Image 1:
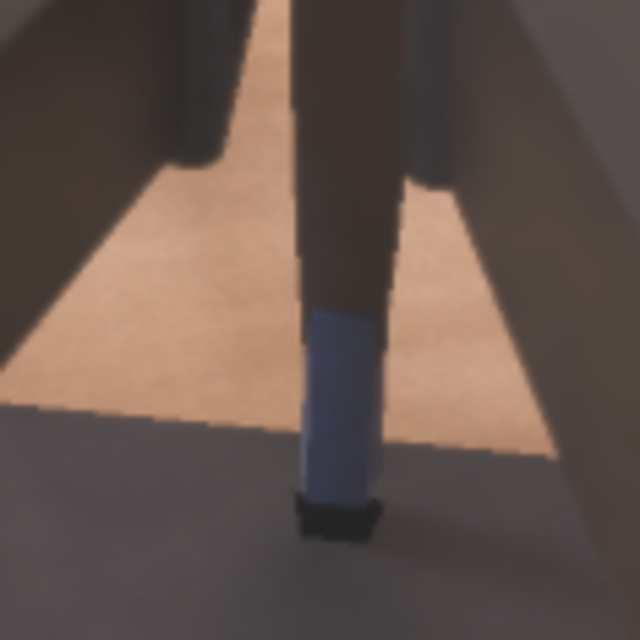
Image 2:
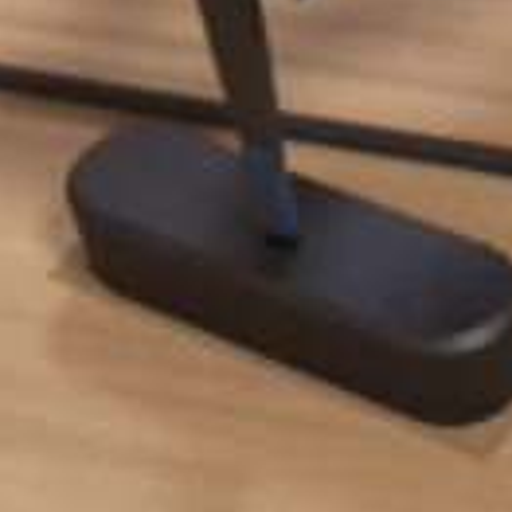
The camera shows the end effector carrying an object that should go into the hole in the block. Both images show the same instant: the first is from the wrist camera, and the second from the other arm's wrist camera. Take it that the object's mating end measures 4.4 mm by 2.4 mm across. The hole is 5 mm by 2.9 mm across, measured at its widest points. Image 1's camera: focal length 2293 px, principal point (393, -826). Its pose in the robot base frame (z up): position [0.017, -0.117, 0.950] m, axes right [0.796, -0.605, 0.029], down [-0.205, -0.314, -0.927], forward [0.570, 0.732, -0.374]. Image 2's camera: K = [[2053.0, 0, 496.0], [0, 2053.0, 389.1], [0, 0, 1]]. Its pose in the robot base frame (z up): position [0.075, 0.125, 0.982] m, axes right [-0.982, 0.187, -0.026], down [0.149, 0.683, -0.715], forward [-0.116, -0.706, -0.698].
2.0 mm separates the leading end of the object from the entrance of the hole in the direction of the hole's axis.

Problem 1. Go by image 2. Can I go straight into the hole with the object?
Yes. It's lined up and straight, so slide it straight in.
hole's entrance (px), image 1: (337, 518)
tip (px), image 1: (338, 486)
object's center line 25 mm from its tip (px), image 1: (354, 82)
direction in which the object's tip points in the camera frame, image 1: [-0.04, 0.96, 0.27]
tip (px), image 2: (280, 225)
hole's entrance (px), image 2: (283, 238)
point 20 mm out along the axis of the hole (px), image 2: (251, 101)
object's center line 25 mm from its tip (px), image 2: (239, 48)
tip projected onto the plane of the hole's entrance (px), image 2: (283, 238)
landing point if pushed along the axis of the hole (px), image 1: (337, 518)
